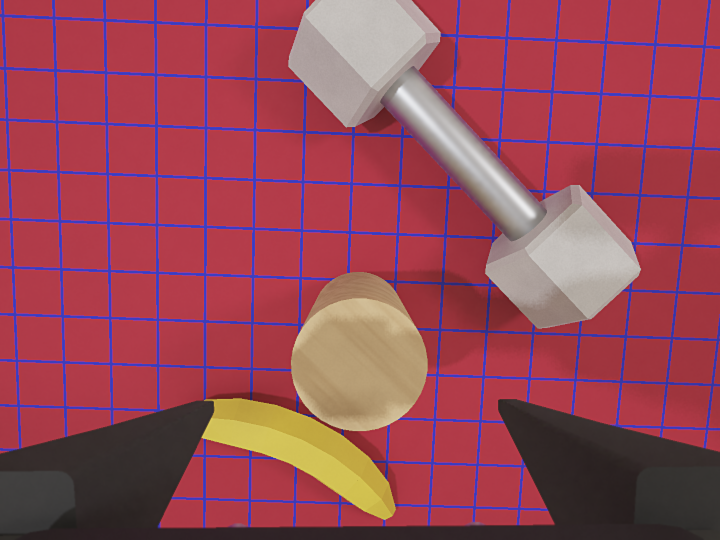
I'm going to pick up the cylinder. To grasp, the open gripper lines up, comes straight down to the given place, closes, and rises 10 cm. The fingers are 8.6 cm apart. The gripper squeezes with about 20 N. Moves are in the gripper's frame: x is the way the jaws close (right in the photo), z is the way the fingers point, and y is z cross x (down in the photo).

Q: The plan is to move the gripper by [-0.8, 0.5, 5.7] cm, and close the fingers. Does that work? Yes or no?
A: Yes
